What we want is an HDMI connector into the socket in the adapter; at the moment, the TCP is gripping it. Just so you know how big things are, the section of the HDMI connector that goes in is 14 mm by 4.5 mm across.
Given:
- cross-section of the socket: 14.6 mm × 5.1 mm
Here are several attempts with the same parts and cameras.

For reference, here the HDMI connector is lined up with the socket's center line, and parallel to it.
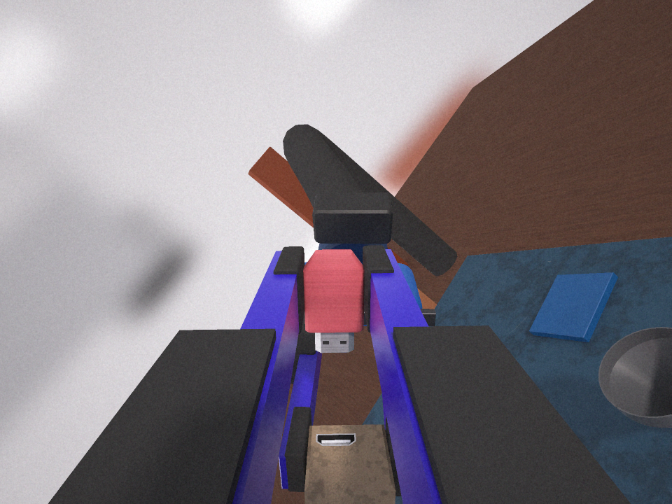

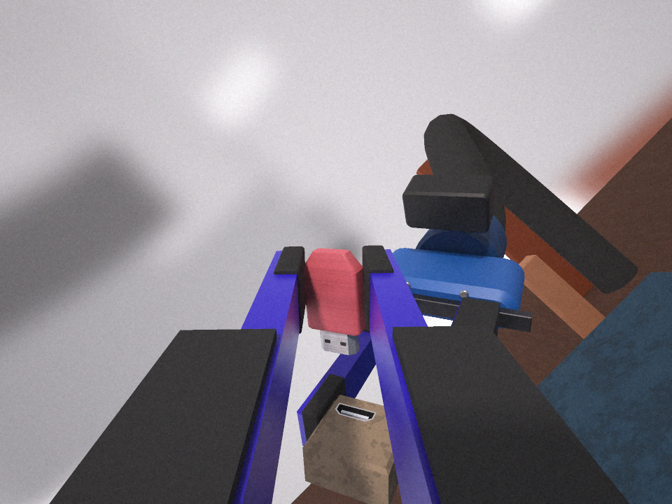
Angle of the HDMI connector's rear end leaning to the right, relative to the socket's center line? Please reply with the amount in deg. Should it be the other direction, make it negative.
-2
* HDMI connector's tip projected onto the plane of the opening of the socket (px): [342, 416]

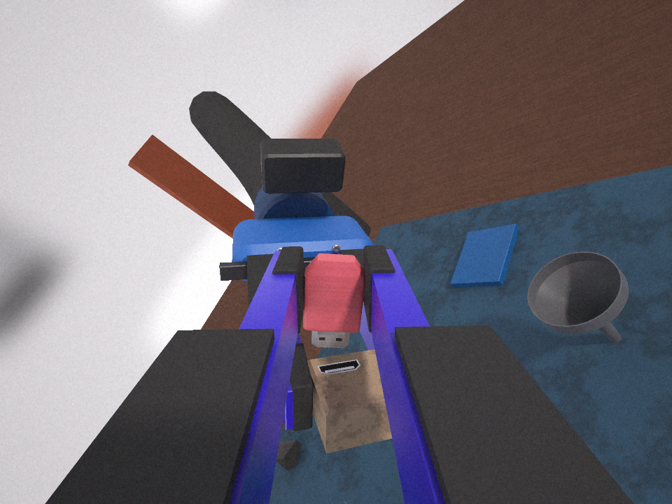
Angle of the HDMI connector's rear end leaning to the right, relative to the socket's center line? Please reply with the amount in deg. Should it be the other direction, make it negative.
3
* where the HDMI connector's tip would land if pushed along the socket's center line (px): [329, 361]

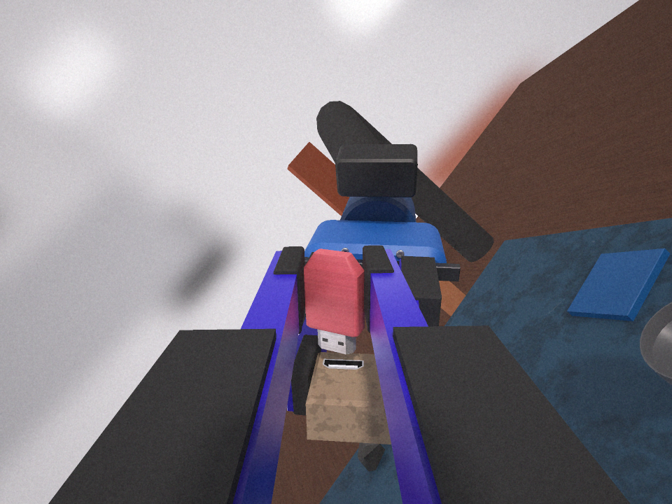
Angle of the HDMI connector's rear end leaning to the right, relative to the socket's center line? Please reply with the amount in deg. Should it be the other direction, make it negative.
-1
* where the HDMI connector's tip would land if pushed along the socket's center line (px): [336, 371]
